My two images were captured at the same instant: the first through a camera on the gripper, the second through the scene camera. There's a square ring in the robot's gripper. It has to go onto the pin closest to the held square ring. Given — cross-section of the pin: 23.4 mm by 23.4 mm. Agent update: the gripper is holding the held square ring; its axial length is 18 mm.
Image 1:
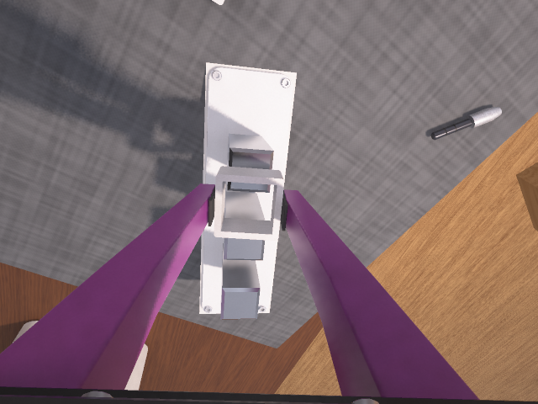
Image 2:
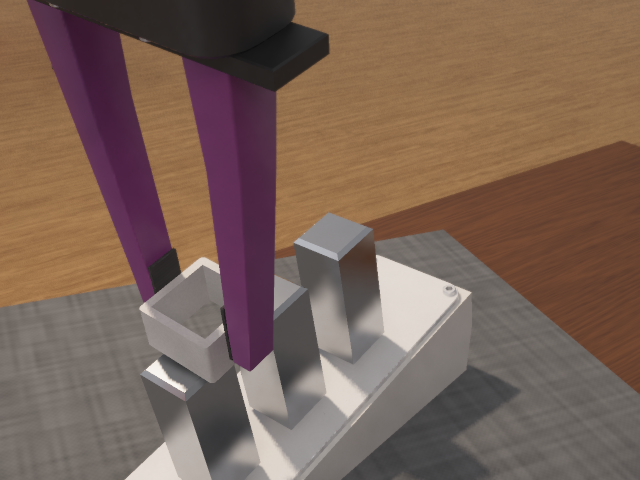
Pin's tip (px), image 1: [250, 171]
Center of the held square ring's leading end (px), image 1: [249, 197]
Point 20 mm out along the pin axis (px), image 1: [253, 181]
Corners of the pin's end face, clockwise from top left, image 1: [232, 151], [270, 154], [267, 190], [230, 188]
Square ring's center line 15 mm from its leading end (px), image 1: [248, 206]
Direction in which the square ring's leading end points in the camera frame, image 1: [-0.04, -0.32, 0.95]
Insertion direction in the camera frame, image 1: [-0.13, -0.33, 0.94]
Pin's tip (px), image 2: [185, 362]
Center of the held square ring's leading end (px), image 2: [211, 335]
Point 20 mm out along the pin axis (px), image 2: [172, 321]
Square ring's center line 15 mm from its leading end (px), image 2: [205, 306]
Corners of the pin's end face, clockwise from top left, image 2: [145, 369], [185, 335], [224, 356], [184, 392]
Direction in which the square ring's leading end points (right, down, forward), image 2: [0.05, 0.75, 0.66]
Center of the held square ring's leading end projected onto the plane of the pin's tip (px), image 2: [212, 338]
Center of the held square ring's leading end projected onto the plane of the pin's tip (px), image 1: [248, 196]
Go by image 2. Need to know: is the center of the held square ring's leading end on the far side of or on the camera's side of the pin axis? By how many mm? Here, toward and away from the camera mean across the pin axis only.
Far side, 7.6 mm
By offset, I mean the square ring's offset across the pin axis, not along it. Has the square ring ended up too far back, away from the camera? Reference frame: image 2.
Yes
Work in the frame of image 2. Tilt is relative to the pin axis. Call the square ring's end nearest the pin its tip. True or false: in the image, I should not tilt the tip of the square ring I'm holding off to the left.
True
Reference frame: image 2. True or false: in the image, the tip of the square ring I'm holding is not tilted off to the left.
False
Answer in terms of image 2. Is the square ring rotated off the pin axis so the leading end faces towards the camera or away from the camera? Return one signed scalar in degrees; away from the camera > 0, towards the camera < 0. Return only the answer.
4.4
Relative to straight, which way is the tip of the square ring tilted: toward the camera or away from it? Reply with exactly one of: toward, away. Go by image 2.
away
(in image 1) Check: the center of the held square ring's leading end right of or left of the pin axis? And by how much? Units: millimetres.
Left, 4.3 mm
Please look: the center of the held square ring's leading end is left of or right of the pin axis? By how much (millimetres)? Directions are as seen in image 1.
Left, 4.3 mm
